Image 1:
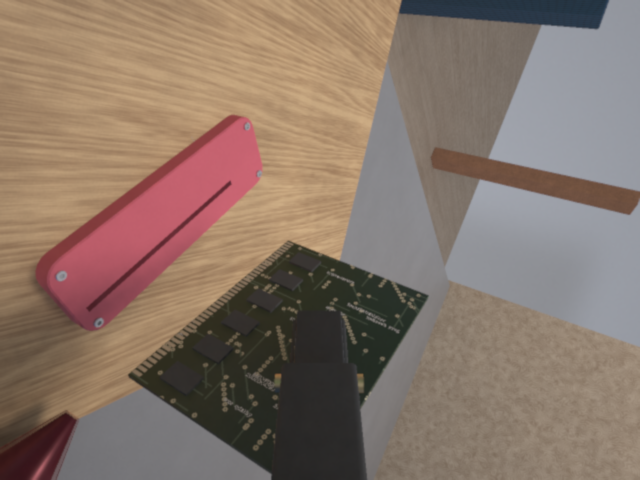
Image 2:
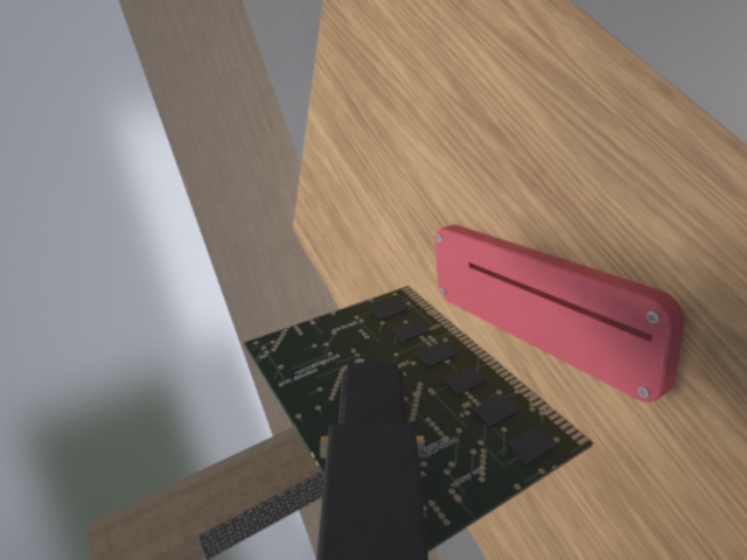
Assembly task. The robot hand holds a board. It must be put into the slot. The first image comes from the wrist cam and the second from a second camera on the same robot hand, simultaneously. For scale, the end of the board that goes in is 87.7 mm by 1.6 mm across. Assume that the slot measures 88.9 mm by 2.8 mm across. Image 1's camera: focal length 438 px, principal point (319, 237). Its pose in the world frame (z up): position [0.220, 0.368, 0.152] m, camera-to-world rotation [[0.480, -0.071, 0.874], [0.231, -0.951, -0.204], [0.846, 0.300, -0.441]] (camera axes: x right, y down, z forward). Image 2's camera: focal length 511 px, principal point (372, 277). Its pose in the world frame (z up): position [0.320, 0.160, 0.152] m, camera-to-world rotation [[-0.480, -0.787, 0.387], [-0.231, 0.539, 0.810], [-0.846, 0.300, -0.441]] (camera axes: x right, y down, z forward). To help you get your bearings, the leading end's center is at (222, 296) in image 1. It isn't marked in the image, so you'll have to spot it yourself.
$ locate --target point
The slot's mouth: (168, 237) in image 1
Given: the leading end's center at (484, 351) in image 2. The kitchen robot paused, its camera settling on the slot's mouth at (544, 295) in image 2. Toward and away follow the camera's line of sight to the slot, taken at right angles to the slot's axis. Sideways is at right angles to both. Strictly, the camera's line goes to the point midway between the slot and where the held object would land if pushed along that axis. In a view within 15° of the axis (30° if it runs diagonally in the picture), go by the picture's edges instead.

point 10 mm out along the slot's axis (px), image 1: (184, 244)
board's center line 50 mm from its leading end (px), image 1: (334, 351)
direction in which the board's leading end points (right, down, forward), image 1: [-0.85, -0.32, 0.42]
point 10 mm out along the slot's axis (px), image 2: (525, 303)
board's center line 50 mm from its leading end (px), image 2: (354, 410)
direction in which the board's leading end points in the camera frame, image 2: [0.85, -0.28, 0.45]
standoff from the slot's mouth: 45.0 mm
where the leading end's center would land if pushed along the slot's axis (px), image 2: (574, 307)
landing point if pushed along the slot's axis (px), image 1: (144, 259)
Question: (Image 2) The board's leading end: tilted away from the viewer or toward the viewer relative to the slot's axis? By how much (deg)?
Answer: away, 1 deg
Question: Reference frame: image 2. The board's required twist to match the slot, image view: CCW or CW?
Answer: CCW
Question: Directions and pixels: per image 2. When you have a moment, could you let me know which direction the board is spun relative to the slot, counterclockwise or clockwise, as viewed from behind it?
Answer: Clockwise
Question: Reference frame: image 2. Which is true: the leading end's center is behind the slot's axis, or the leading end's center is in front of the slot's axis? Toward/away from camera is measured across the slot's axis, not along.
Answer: in front
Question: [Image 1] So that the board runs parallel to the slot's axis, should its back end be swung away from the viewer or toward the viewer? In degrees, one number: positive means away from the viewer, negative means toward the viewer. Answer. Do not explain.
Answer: -1
